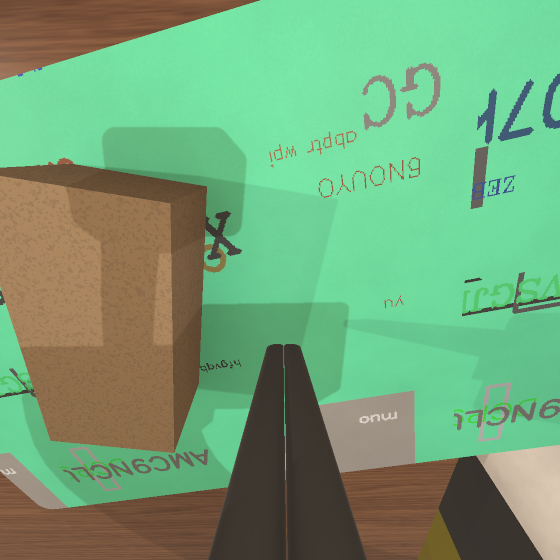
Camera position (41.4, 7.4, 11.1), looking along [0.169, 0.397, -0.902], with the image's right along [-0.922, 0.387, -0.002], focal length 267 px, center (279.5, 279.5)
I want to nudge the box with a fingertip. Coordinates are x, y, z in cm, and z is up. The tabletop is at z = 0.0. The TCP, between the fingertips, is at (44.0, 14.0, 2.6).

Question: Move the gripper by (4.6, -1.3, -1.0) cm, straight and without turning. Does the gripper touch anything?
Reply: Yes

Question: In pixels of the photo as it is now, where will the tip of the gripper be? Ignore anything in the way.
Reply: (174, 344)

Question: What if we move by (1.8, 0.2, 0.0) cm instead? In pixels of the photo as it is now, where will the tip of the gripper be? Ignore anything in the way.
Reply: (245, 364)

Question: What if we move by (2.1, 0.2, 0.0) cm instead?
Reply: (239, 366)

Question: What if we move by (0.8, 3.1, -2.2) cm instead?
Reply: (291, 368)

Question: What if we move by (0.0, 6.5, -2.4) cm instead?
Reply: (326, 402)

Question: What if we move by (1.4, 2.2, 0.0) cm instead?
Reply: (272, 394)

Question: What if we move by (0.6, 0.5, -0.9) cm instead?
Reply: (275, 347)
